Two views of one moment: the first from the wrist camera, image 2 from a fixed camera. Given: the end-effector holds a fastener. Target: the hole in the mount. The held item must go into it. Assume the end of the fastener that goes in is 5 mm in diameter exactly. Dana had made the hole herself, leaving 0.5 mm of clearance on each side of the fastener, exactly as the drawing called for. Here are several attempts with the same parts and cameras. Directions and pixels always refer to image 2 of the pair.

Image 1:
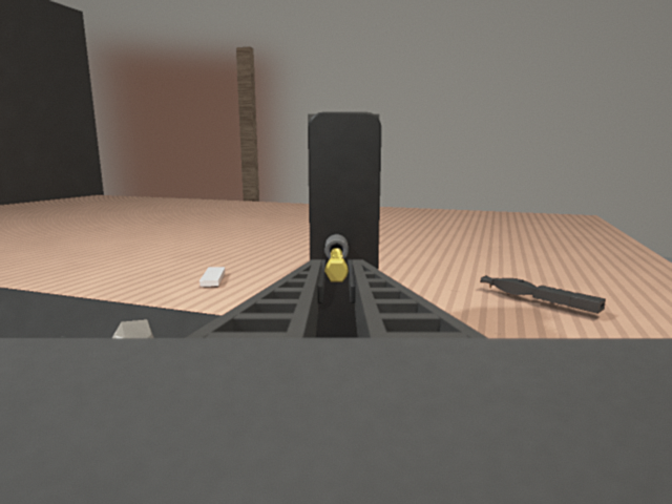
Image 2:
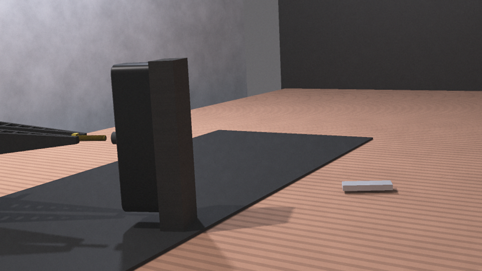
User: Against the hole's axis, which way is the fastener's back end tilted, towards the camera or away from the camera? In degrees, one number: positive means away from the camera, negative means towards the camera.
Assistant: 0
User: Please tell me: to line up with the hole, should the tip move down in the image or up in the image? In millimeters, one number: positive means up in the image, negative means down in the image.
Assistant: 0.0
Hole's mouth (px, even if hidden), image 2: (113, 138)
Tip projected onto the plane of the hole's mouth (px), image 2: (113, 138)

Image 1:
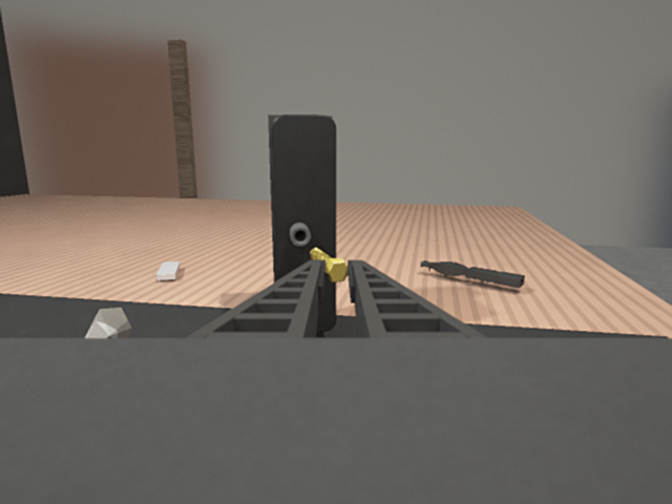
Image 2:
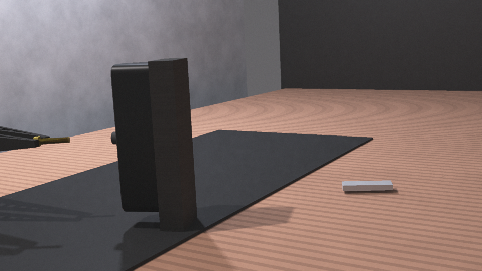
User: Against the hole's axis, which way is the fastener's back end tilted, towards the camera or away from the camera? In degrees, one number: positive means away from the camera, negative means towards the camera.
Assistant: -12
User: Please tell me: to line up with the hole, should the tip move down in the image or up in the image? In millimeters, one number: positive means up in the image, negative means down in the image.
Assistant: 1.2
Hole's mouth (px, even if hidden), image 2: (113, 138)
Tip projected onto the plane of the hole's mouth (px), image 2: (111, 139)

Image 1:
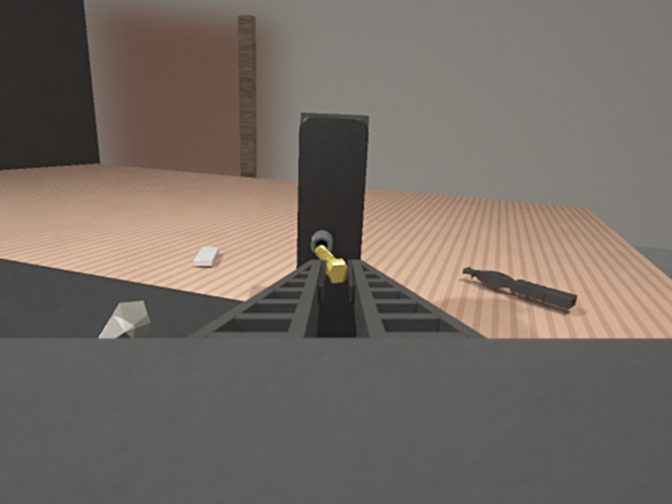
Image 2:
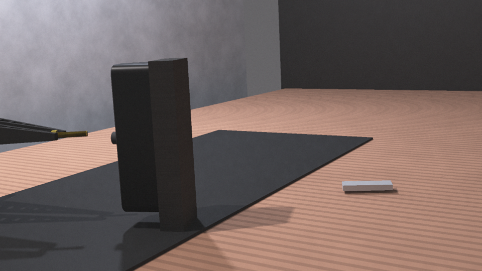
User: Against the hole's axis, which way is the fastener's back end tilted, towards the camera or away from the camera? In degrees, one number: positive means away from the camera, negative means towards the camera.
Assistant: -14
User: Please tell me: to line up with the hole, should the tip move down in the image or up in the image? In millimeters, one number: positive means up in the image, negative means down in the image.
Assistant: -3.7
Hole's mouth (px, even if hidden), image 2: (113, 138)
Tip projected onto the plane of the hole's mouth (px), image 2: (112, 133)
